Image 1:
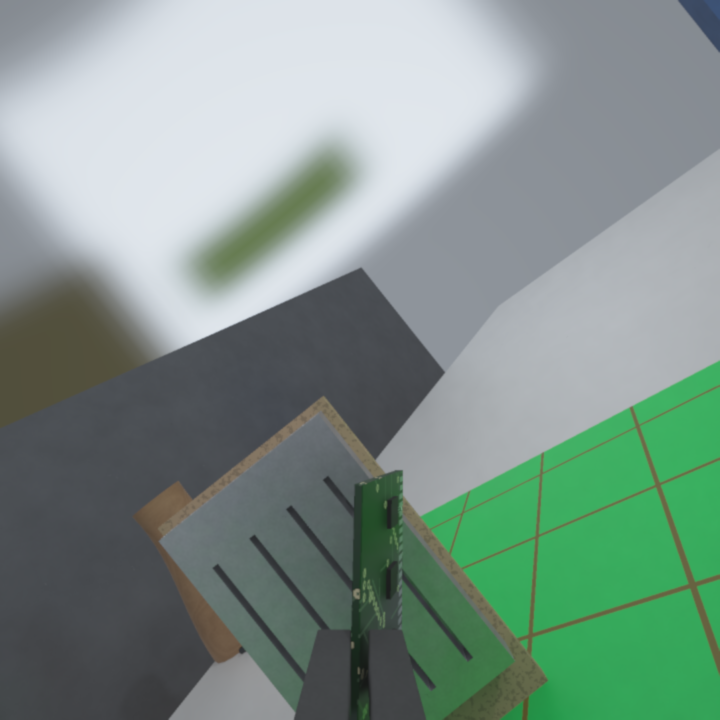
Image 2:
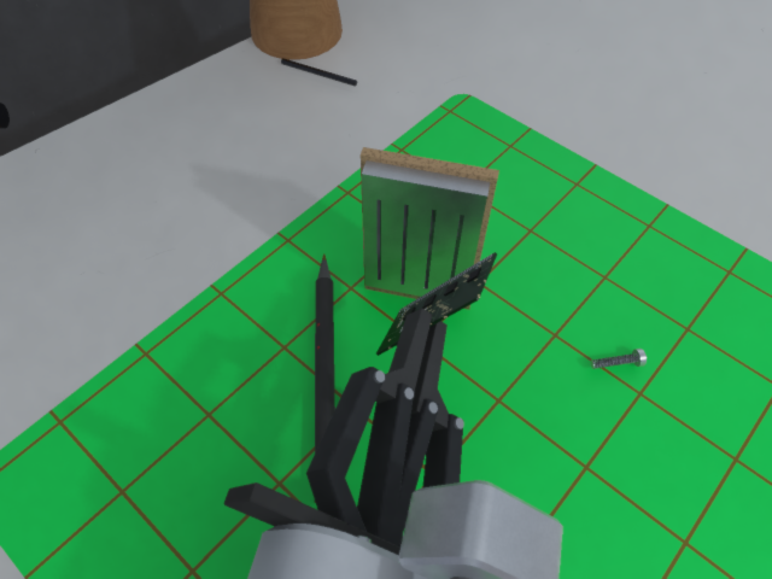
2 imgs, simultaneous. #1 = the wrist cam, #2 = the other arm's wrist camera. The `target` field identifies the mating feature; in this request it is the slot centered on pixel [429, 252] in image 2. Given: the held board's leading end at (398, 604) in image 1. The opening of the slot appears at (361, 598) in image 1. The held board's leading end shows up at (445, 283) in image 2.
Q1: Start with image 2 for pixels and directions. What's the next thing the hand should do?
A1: Swing the held board's back end 9° right and 17° to the far side, pivoting on its leading end. Turn it 39° counterclockwise, as seen from its back end. Shift the held board 11.0 mm left. Then slide it straight in.
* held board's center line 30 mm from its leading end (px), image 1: (363, 662)
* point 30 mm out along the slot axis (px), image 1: (361, 670)
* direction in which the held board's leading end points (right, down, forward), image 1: [0.29, 0.15, 0.95]
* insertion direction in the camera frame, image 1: [0.00, 0.00, 1.00]
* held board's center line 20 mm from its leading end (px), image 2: (433, 307)
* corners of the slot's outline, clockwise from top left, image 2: (432, 210), (436, 211), (427, 288), (424, 287)
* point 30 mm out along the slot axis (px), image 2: (417, 302)
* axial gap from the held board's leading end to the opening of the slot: 15.7 mm
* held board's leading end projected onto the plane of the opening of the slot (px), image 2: (451, 257)
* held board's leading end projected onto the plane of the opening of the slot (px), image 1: (394, 574)
